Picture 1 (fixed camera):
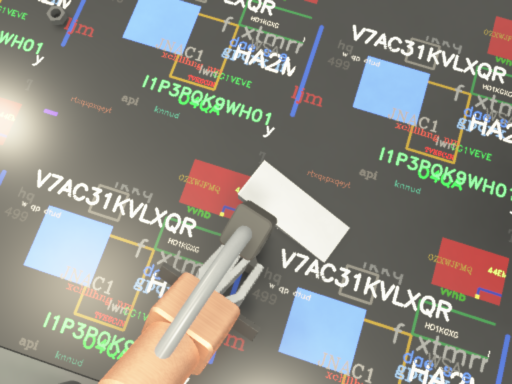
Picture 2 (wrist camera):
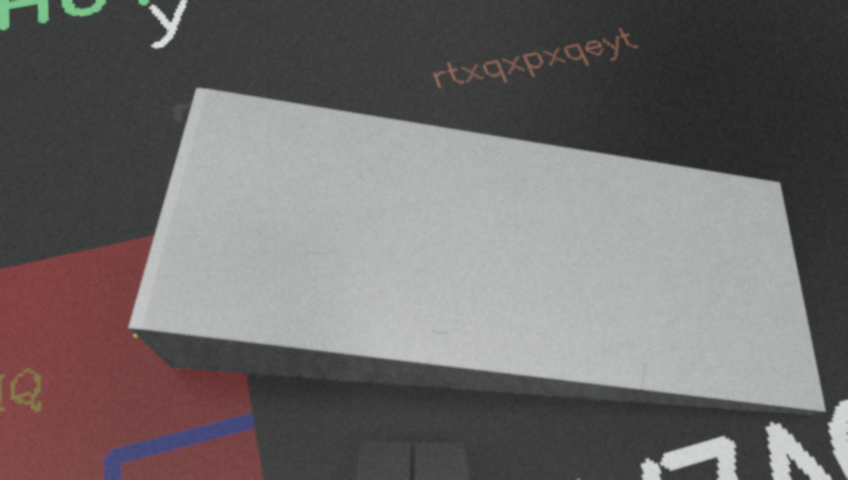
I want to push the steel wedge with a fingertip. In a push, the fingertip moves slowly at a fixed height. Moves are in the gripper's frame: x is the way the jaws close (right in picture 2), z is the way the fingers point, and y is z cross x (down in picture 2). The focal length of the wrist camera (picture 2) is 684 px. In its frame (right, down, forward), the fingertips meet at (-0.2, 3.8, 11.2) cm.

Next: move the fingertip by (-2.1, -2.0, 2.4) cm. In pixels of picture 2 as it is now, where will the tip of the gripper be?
(303, 292)

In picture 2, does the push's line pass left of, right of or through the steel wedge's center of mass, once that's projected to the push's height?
Left of it

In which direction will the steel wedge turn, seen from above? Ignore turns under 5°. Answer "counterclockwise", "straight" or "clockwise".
clockwise
